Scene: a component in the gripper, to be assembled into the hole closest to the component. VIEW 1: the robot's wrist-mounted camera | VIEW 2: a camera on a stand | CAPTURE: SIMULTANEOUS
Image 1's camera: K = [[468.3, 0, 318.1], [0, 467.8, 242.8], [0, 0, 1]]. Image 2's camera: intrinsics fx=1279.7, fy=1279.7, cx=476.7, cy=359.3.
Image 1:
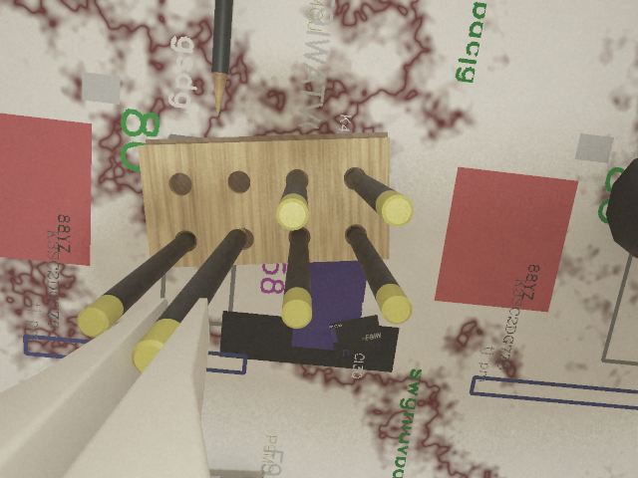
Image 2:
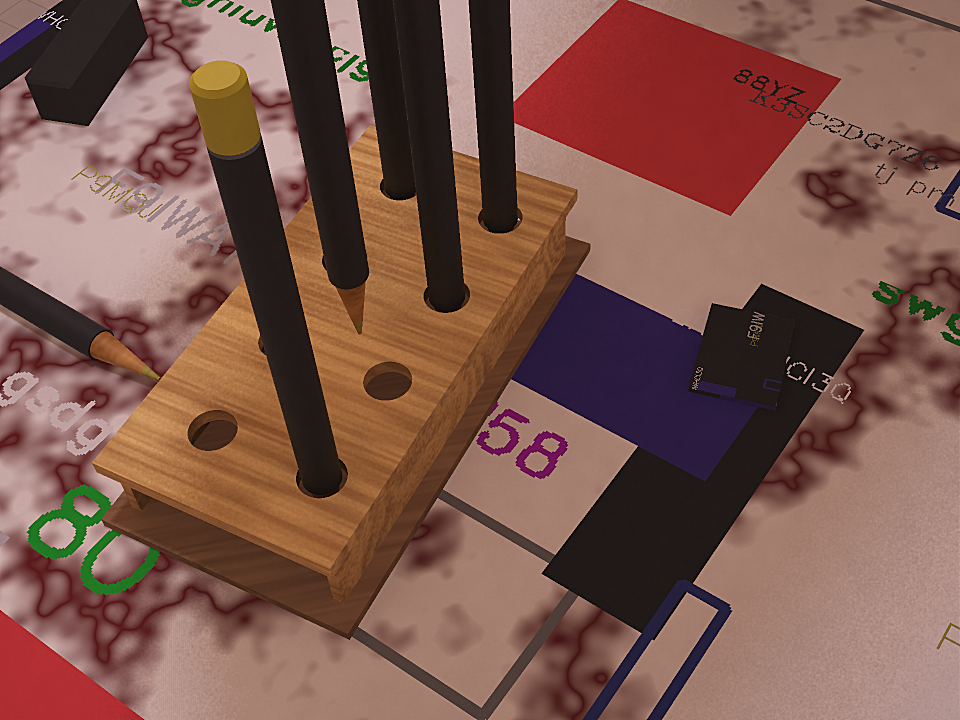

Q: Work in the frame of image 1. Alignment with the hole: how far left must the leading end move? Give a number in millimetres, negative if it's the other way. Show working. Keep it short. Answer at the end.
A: Leading end at [244, 228], hole at [242, 239]
Gap along the axis ≈ 11.9 mm
Pushed straight in, it lands at [246, 224]
Its miss has a component of 4.5 px right
Scale that way ≈ 1.78 px/mm
Offset = 4.5 / 1.78 = 2.5 mm
=> +2.5
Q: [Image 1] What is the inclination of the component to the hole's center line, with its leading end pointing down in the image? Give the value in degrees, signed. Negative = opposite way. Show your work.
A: Leading end at [244, 228]
50 mm back along its center line: [226, 253]
If it were straight, that would be at [230, 250]
The difference has a component of 3.5 px down in the image
At about 2.24 px/mm, that's 3.5 / 2.24 = 1.6 mm
Its back end leans asin(1.6 / 50) = 2° that way, so its leading end points up in the image
=> -2
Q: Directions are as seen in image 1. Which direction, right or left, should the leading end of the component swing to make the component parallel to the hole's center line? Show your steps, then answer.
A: Leading end at [244, 228]
50 mm back along its center line: [226, 253]
If it were straight, that would be at [230, 250]
The difference has a component of 3.8 px left
At about 2.32 px/mm, that's 3.8 / 2.32 = 1.6 mm
Its back end leans asin(1.6 / 50) = 2° that way, so its leading end points right
=> Left
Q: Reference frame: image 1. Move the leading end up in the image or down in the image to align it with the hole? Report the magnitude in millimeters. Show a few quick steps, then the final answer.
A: Leading end at [244, 228], hole at [242, 239]
Gap along the axis ≈ 11.9 mm
Pushed straight in, it lands at [246, 224]
Its miss has a component of 14.5 px up in the image
Scale that way ≈ 1.74 px/mm
Offset = 14.5 / 1.74 = 8.3 mm
=> 8.3 mm down
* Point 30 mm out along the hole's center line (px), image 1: [235, 251]
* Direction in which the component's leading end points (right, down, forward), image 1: [0.00, -0.25, 0.97]
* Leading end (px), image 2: [359, 332]
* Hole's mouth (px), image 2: [387, 380]
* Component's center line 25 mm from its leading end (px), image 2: [347, 268]
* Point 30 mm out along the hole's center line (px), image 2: [374, 303]
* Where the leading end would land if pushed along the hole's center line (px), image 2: [365, 362]
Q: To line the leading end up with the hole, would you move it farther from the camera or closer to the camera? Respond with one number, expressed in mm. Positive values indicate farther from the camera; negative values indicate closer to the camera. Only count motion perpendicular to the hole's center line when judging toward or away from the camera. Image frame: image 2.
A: -7.3
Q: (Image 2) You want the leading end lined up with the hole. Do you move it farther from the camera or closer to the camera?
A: Closer
